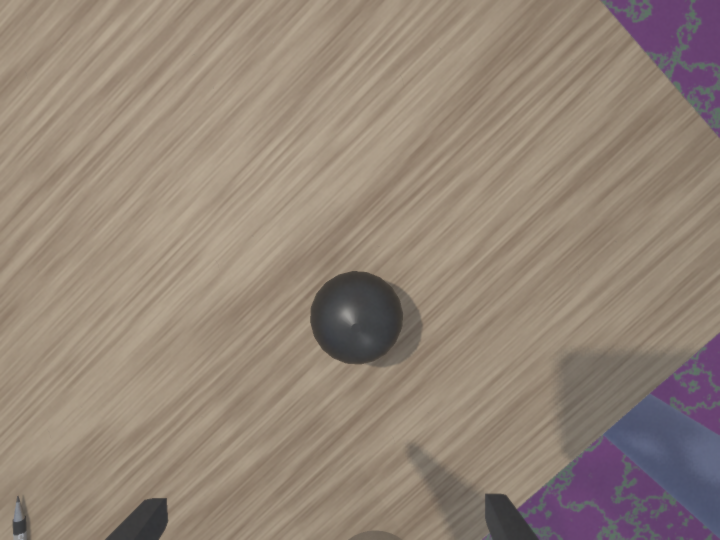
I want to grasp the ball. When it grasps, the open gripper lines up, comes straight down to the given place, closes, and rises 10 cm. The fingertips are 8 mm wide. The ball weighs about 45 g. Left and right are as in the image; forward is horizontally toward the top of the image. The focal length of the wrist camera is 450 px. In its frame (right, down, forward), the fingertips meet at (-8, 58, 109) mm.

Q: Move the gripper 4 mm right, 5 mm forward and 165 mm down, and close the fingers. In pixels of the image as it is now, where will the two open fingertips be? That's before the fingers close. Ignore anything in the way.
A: (290, 327) and (417, 325)

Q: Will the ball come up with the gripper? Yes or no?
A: Yes

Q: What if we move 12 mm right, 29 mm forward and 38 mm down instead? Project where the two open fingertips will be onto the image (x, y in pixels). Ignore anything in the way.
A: (252, 350) and (494, 346)

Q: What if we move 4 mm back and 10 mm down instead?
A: (184, 501) and (474, 497)

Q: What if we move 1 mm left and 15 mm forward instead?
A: (161, 452) and (483, 448)
